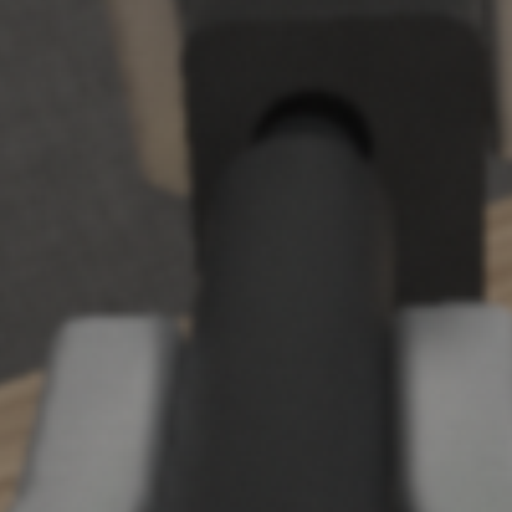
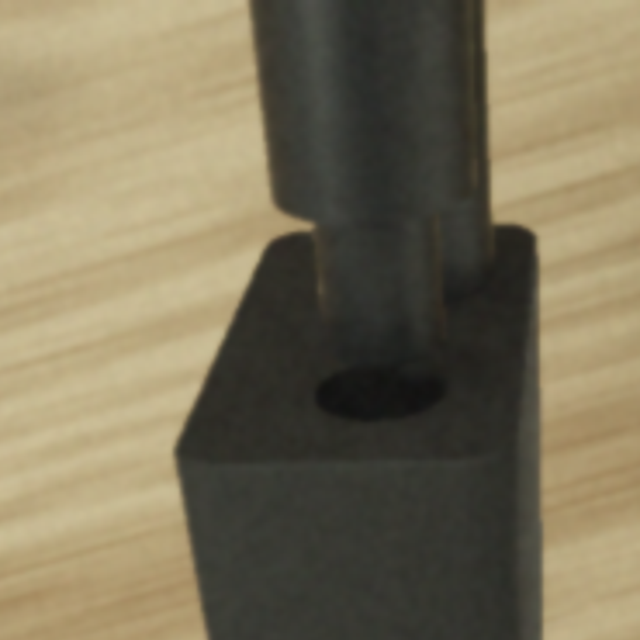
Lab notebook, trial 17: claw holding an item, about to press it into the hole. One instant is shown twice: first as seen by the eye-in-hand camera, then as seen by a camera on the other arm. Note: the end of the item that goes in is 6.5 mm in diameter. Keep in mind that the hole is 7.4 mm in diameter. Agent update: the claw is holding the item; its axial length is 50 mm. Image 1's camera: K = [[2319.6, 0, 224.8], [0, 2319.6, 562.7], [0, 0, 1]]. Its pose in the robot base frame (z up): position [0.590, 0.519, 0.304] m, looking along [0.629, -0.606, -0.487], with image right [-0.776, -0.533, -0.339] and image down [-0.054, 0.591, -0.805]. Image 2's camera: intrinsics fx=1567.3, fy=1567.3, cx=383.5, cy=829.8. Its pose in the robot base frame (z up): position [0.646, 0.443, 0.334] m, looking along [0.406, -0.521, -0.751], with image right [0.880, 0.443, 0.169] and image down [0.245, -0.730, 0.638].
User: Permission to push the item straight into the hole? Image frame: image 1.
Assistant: Yes. It's lined up and straight, so push it straight in.

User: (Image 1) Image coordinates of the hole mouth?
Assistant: x=312, y=146

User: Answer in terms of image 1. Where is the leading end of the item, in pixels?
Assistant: x=304, y=165

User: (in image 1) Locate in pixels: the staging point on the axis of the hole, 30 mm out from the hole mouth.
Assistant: x=299, y=382

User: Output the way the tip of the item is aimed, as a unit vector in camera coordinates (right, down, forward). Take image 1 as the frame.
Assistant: [0.06, -0.53, 0.84]

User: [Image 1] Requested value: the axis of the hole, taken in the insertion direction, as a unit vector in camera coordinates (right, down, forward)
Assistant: [0.05, -0.54, 0.84]

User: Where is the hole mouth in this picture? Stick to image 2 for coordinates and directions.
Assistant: x=381, y=390

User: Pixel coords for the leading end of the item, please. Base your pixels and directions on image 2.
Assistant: x=384, y=342

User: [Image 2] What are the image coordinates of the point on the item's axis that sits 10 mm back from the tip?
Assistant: x=370, y=148

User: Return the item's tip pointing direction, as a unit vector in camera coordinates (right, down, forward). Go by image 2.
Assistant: [0.07, 0.75, 0.66]

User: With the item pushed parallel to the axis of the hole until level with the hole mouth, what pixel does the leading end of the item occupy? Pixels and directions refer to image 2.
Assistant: x=388, y=389

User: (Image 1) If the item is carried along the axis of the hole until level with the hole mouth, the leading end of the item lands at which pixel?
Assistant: x=305, y=148

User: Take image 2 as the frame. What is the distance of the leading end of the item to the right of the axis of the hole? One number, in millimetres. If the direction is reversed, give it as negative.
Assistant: 0

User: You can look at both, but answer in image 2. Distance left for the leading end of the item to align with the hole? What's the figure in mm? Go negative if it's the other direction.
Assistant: 0
